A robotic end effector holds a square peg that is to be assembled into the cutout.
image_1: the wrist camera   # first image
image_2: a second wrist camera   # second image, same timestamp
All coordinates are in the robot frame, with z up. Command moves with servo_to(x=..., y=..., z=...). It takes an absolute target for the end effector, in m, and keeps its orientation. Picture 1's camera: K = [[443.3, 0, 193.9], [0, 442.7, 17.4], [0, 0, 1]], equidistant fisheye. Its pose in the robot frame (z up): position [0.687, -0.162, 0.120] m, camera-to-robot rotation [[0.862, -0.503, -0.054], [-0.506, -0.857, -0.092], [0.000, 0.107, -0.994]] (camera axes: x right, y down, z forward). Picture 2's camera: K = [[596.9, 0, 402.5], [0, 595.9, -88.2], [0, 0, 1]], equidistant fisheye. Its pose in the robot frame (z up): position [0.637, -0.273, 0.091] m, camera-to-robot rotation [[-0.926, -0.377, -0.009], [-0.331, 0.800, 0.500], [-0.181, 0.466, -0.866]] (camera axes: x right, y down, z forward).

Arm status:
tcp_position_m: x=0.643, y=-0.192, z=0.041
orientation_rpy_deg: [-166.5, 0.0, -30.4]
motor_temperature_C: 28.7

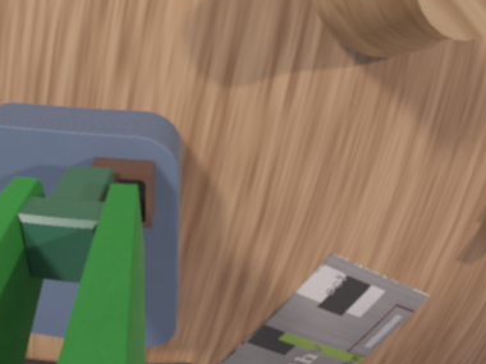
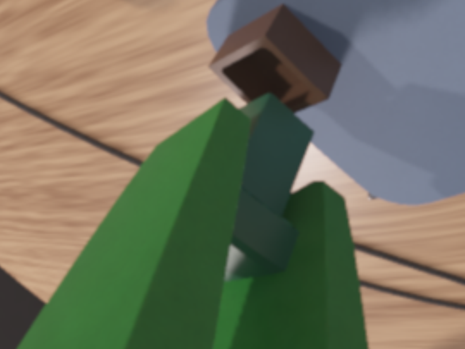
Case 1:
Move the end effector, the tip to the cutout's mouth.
servo_to(x=0.646, y=-0.199, z=0.039)
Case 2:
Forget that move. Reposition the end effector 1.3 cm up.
servo_to(x=0.643, y=-0.192, z=0.054)
